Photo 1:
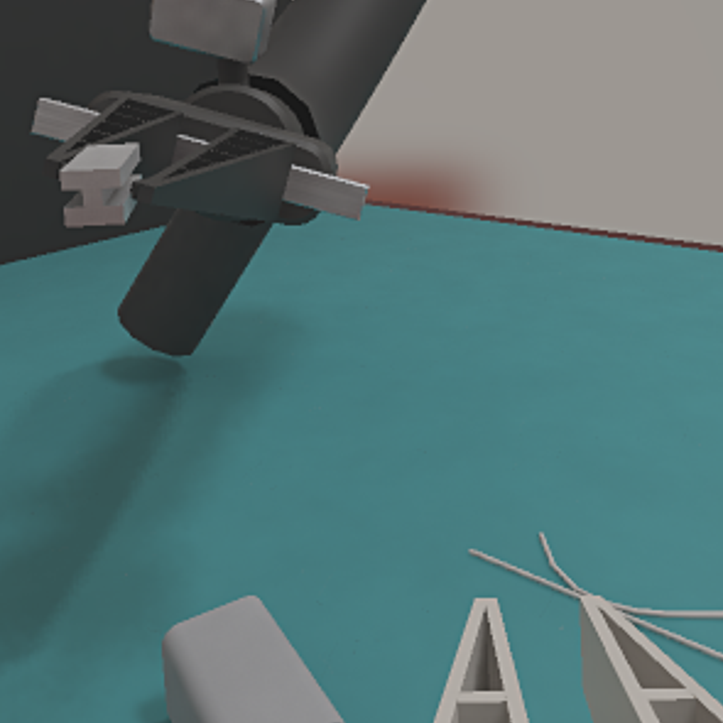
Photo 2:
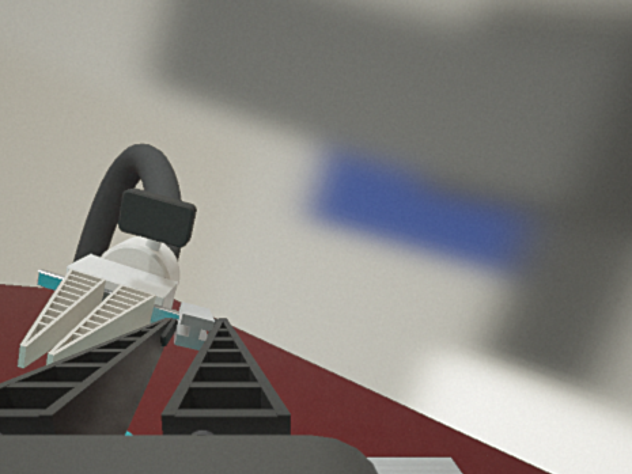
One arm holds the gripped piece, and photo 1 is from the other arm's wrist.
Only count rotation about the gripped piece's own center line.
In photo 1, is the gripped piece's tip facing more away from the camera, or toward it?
Toward
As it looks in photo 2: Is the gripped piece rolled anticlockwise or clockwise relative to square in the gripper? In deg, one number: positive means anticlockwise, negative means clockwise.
-16
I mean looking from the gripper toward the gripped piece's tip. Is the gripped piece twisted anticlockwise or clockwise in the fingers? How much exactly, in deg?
16° clockwise
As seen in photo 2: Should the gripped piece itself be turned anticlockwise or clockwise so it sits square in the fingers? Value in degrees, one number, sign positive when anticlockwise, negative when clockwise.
16
